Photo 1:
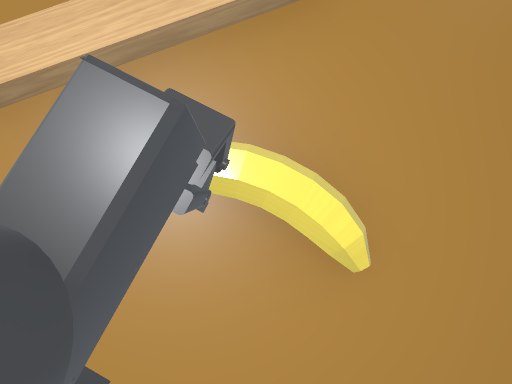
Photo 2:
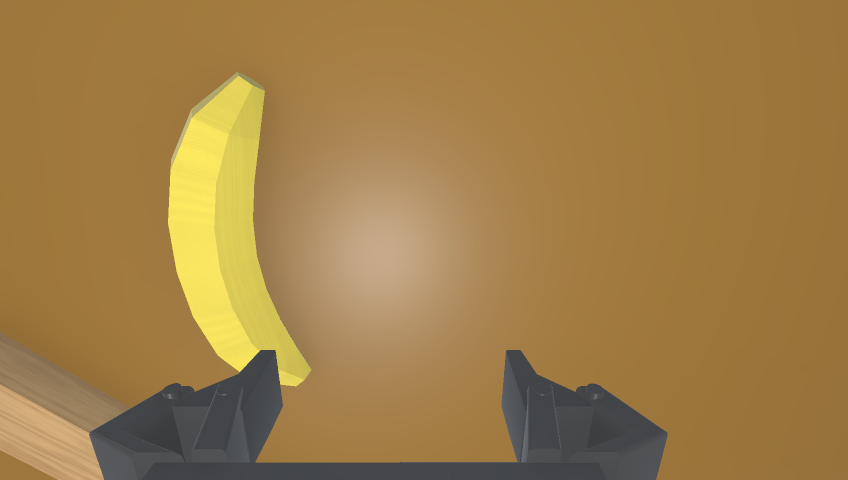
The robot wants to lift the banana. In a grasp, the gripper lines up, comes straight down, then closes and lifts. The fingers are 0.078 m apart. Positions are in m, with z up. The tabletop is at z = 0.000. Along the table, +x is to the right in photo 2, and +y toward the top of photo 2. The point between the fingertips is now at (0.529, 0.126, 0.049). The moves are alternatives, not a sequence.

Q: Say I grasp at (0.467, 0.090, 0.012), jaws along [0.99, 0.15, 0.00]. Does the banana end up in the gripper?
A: No.

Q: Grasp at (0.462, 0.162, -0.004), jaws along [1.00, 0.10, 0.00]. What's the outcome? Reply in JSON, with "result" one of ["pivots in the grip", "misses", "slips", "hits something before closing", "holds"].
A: {"result": "hits something before closing"}

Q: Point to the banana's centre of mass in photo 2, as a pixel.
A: (231, 256)

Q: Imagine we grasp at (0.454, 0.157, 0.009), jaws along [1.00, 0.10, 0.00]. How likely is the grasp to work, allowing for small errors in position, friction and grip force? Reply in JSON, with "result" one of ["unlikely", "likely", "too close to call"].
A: {"result": "likely"}

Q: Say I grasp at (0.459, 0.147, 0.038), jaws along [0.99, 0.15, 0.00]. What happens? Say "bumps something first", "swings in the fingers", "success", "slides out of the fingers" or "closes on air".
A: closes on air

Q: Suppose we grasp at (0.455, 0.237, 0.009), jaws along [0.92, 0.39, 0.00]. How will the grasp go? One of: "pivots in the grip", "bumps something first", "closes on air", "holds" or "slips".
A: closes on air

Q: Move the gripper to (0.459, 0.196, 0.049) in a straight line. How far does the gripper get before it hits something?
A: All the way

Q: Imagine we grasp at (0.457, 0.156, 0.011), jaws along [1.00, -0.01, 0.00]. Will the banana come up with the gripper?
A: Yes

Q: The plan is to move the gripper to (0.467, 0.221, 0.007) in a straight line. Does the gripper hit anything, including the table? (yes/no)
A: yes

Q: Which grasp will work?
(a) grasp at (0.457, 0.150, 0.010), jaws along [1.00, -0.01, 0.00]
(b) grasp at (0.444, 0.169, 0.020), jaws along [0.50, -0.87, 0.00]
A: (a)

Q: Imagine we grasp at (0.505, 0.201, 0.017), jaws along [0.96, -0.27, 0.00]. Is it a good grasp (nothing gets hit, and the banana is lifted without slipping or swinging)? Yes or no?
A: No
